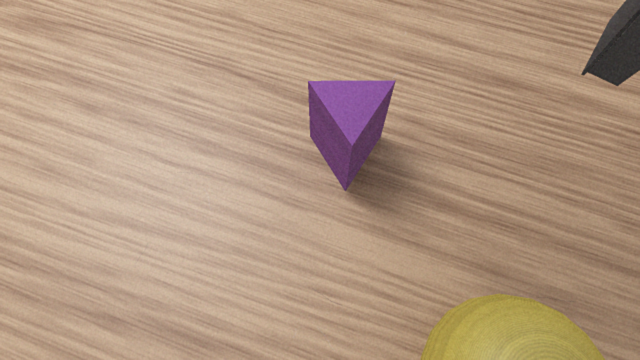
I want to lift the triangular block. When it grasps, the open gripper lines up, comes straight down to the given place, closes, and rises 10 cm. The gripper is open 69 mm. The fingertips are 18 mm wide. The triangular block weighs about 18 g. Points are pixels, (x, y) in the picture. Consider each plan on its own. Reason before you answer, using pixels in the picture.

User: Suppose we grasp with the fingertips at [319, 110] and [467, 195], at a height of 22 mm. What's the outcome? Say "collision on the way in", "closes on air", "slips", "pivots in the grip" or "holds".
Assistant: Way in: a finger hits the triangular block at [312, 88].
Answer: collision on the way in

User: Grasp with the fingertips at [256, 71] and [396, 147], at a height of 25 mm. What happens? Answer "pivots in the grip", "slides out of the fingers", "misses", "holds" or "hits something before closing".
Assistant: Way in: clear.
The fingers overlap it by 17 mm from their tips.
Width at the pads: 27 mm
Once gripped, the pads press on it head-on.
Weight: about 18 g
Center of mass: [348, 130], 4 mm horizontally from the middle of where it's gripped
The pads can hold that.
Answer: holds
